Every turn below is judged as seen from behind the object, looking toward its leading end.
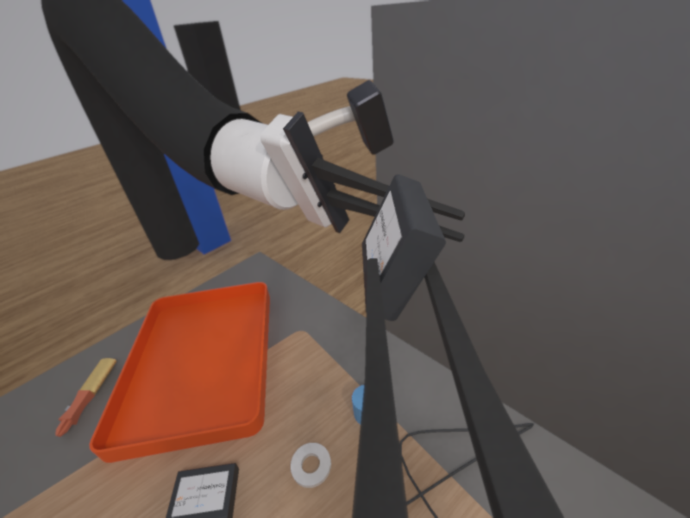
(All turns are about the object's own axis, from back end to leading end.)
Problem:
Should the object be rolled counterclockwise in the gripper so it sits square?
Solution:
Yes

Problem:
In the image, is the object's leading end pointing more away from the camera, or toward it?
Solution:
Away

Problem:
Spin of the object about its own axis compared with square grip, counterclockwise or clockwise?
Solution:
Clockwise
